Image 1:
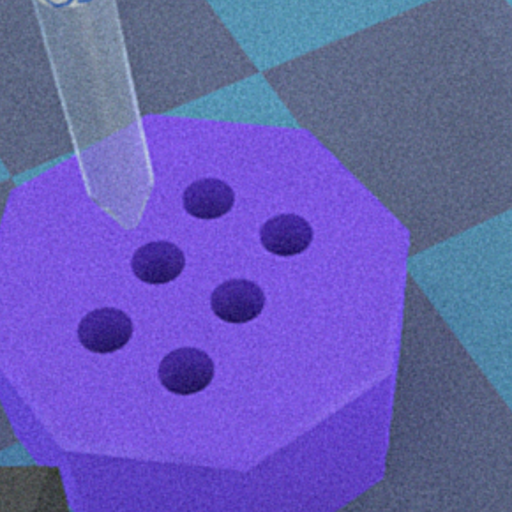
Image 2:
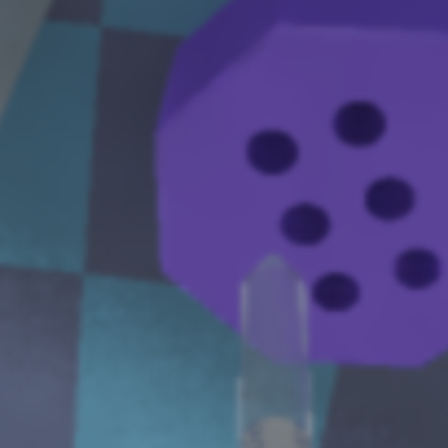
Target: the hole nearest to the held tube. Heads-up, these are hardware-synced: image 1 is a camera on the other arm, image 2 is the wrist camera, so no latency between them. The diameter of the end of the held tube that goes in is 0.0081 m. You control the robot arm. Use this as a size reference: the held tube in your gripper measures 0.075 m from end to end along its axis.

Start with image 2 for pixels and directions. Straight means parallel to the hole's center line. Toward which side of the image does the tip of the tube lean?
Left
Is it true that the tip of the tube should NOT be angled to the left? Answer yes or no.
yes
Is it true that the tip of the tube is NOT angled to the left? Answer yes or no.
no
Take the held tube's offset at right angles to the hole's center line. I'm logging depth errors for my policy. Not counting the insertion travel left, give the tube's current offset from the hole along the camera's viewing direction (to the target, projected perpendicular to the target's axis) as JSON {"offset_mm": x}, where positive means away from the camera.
{"offset_mm": -3.3}
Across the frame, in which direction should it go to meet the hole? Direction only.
left
